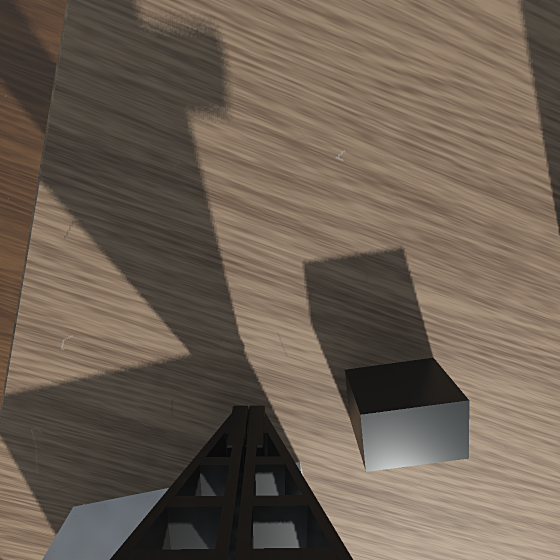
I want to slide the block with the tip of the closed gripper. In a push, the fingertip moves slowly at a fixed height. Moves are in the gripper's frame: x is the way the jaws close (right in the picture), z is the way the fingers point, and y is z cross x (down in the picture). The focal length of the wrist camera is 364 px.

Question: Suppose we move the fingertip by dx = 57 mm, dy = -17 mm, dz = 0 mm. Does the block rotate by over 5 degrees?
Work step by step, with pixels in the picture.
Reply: The push goes from (249, 425) to (389, 390).
In the picture, it goes mostly right.
The center of mass is at (402, 410).
The push's line passes above the center of mass.
Pushing right, above the center of mass, turns it clockwise.
Answer: Yes
